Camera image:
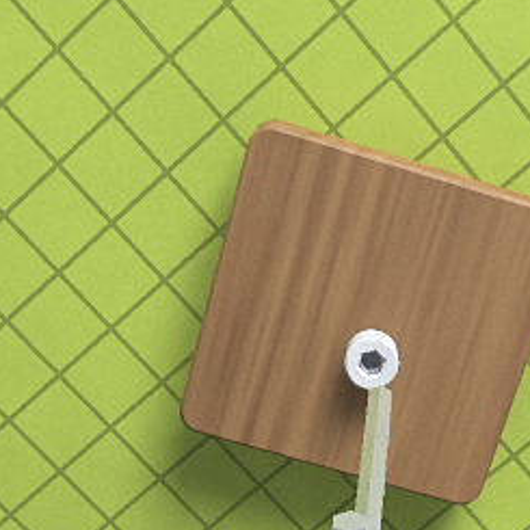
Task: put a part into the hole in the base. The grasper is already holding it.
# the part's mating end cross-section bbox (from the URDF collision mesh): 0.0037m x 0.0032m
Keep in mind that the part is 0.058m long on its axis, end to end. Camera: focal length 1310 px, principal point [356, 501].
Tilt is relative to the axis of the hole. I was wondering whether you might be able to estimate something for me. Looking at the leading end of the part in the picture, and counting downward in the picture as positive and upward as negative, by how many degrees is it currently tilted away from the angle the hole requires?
-15°
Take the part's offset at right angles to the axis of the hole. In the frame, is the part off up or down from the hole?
up
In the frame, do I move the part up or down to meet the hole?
down
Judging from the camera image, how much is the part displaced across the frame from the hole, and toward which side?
1 mm toward the right
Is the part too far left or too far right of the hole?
right
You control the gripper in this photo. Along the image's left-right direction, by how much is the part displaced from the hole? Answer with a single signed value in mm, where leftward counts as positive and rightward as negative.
-1 mm
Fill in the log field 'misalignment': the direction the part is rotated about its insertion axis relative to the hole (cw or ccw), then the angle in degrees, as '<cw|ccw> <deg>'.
ccw 16
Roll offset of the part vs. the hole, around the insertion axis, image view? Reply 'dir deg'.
ccw 16
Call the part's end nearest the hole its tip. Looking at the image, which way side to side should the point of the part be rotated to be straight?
Left
